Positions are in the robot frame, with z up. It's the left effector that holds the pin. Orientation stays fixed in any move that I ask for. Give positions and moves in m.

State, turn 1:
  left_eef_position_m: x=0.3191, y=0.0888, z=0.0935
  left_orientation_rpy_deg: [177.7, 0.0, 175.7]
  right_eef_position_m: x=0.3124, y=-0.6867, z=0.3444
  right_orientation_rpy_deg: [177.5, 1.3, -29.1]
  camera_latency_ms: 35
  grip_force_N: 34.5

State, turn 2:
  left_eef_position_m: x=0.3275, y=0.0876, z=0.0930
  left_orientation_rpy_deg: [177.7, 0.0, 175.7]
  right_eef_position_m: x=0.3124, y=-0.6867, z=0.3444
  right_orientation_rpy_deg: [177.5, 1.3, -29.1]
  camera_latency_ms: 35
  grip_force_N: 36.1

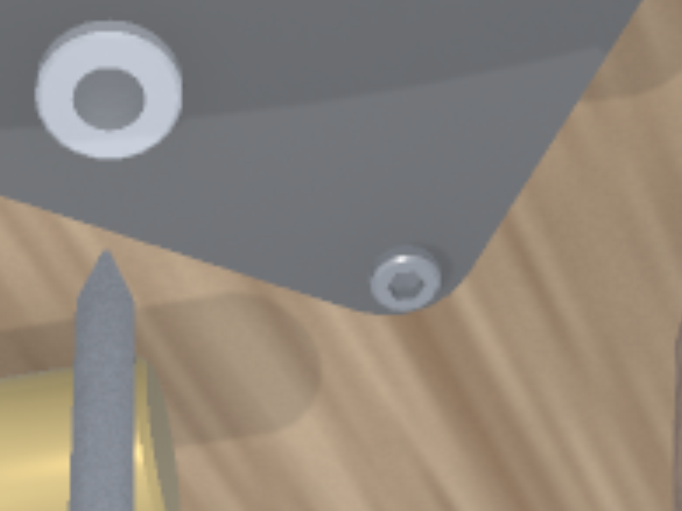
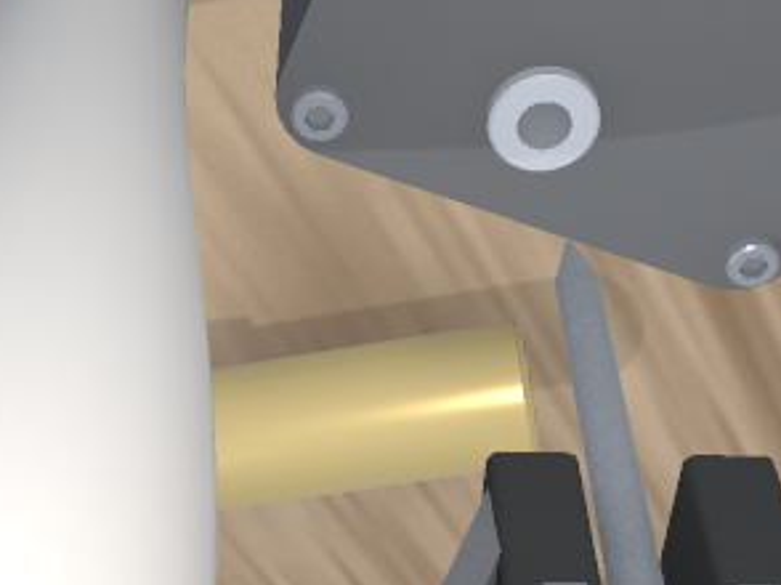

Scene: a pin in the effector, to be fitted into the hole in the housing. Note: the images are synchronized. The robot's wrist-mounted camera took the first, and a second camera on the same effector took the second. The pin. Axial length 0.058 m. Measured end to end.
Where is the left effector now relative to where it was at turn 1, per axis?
x=0.0084, y=-0.0012, z=-0.0005
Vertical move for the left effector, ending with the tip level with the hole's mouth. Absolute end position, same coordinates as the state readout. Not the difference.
x=0.3275, y=0.0876, z=0.0702
